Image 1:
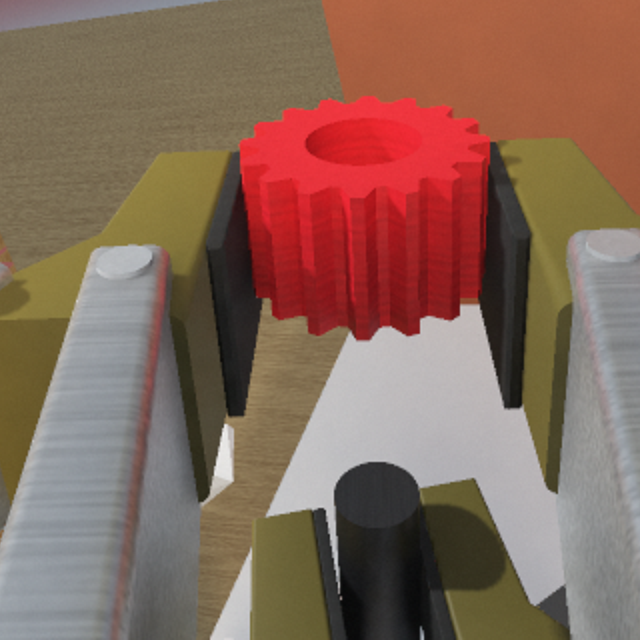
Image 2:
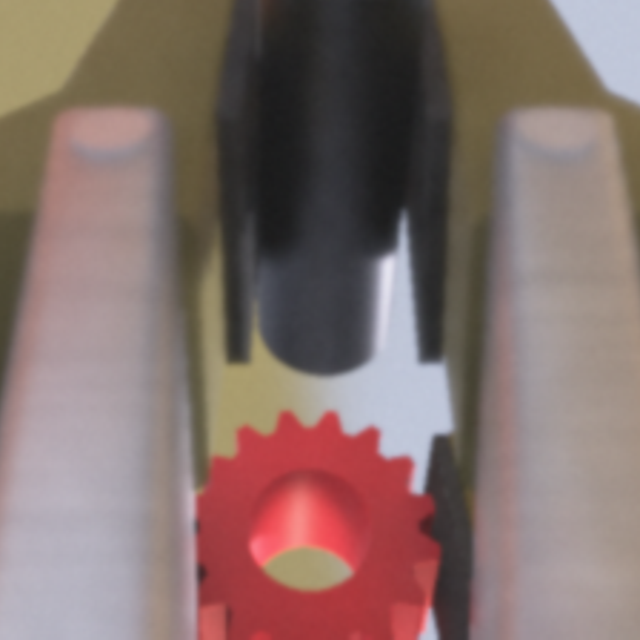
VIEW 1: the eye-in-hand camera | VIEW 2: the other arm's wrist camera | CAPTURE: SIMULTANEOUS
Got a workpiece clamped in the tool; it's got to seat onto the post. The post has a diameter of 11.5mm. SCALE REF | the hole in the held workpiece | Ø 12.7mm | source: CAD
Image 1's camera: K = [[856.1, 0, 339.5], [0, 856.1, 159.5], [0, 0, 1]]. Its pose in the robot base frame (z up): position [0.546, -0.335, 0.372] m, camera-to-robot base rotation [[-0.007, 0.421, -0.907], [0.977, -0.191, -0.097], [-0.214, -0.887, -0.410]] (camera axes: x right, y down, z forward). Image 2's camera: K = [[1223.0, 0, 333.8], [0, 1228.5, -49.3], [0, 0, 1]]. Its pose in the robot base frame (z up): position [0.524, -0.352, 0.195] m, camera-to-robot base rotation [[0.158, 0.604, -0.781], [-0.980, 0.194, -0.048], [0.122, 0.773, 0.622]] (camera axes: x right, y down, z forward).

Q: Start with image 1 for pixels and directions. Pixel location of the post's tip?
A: [376, 493]

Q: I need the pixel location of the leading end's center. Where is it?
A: [368, 269]

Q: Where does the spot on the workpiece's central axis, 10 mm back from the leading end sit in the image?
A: [365, 193]

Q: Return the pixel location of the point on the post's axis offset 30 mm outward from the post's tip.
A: [369, 305]

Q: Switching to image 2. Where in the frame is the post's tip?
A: [323, 318]

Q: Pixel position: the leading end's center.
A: [309, 526]

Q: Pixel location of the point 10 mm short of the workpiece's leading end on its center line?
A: [306, 574]

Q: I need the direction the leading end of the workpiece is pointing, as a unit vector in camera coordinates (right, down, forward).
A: [0.05, -0.79, -0.61]

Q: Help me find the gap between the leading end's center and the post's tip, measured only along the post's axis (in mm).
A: 34.9 mm

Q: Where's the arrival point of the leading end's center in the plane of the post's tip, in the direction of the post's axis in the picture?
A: [323, 318]

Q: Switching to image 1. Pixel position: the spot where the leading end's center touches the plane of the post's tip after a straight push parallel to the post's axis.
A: [376, 493]
